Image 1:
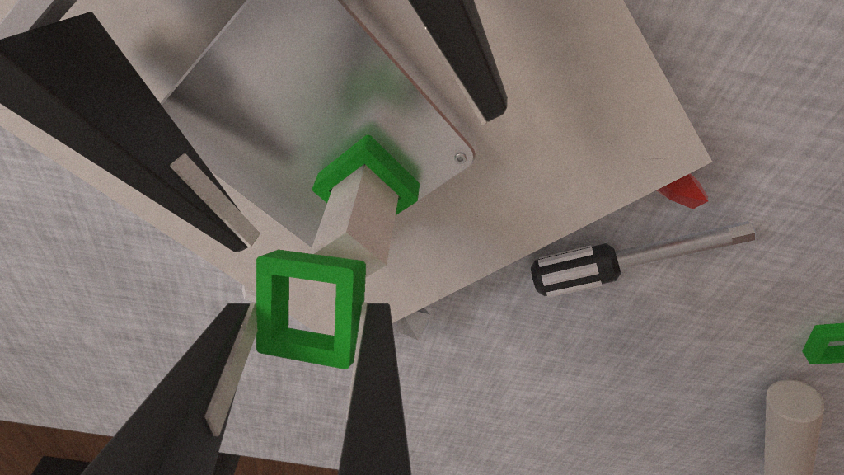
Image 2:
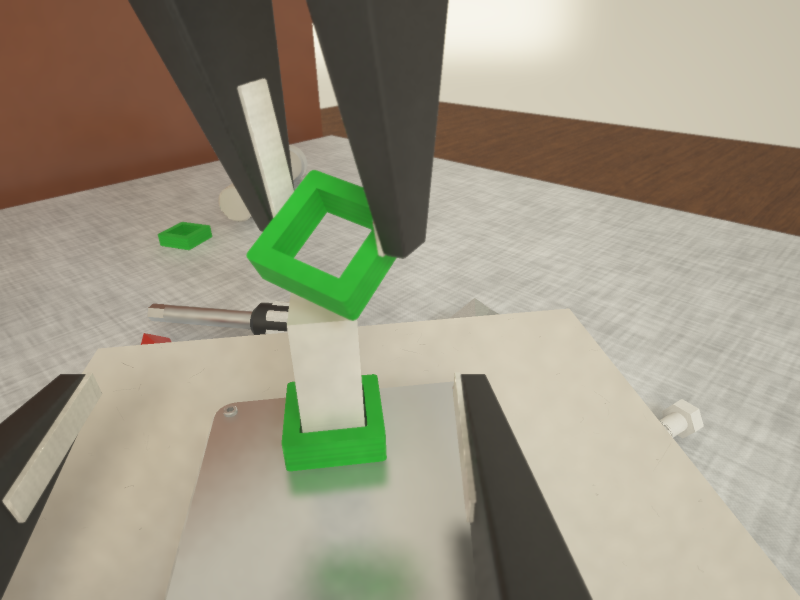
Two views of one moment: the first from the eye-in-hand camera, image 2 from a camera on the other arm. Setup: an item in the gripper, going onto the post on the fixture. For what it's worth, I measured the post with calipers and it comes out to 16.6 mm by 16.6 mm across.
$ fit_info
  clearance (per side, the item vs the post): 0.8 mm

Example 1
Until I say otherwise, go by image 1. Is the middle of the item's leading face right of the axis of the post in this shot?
No
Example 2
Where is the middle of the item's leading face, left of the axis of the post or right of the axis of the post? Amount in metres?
0.0048 m left
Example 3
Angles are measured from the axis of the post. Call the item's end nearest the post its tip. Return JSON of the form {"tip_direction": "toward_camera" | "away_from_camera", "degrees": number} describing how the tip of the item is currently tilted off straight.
{"tip_direction": "away_from_camera", "degrees": 27}
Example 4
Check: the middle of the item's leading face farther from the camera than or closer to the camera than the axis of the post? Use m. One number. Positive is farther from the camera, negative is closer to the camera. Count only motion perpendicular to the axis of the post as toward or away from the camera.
0.0029
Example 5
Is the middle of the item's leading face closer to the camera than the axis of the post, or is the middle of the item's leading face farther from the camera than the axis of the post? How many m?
0.0029 m farther
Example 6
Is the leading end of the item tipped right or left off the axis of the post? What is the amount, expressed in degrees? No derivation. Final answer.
19 degrees right
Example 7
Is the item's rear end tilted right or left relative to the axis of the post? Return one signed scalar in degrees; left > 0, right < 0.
19
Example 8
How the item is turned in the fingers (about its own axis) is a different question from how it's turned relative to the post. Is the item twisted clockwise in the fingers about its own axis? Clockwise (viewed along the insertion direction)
Yes
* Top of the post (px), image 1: (347, 261)
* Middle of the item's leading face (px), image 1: (318, 302)
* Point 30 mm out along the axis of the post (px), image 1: (325, 345)
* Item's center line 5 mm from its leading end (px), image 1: (310, 307)
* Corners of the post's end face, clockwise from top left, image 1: (308, 257), (346, 232), (386, 265), (348, 287)
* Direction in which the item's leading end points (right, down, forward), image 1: [0.25, -0.17, 0.95]
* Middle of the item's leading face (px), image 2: (337, 253)
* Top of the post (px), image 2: (322, 305)
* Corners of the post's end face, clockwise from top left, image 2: (290, 292), (353, 287), (357, 319), (286, 325)
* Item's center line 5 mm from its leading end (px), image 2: (332, 241)
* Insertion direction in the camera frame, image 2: [0.02, 0.87, 0.49]
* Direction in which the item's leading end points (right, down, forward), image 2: [0.15, 0.47, 0.87]
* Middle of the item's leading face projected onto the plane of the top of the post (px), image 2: (342, 308)
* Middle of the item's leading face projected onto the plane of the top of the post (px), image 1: (330, 263)
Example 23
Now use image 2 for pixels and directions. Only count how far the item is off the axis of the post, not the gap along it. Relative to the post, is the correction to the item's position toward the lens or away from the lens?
Away from the lens
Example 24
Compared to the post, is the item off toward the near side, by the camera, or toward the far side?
Toward the near side, 2.7 mm.
